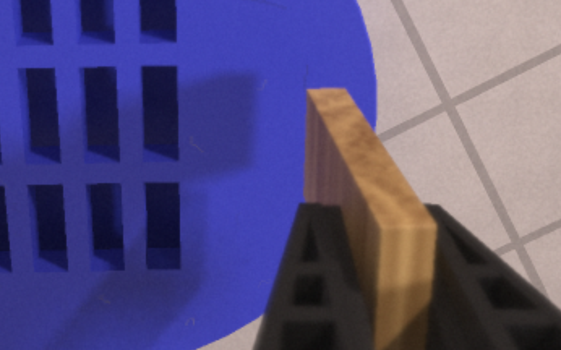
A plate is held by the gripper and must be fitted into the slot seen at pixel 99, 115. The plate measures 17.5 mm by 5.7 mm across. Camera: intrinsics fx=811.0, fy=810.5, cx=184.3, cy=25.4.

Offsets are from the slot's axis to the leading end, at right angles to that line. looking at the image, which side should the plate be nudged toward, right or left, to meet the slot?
left
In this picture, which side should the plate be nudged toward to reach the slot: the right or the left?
It should be nudged toward the left.
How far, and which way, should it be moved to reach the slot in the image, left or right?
35.6 mm left
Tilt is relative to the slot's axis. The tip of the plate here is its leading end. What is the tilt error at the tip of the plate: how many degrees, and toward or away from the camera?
2° away from the camera
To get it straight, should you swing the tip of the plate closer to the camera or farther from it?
closer
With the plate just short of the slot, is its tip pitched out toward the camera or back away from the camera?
Back away from the camera
